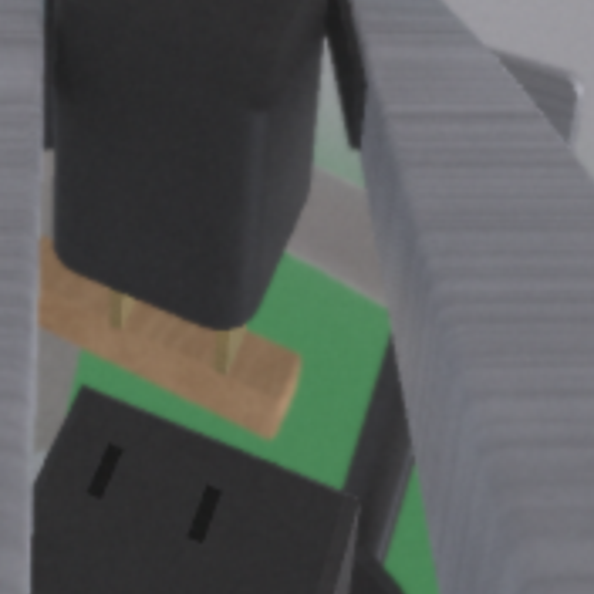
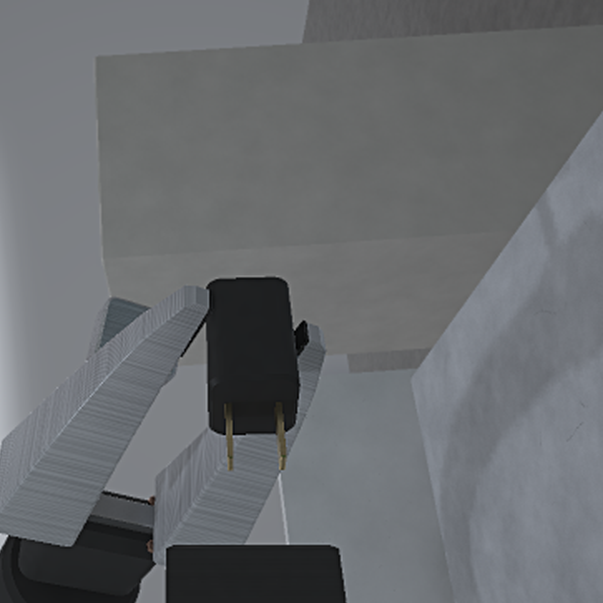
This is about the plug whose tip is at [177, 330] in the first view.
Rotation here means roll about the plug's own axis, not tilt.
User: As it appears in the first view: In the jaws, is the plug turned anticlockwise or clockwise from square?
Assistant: clockwise
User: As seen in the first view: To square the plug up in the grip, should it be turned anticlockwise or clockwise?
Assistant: anticlockwise
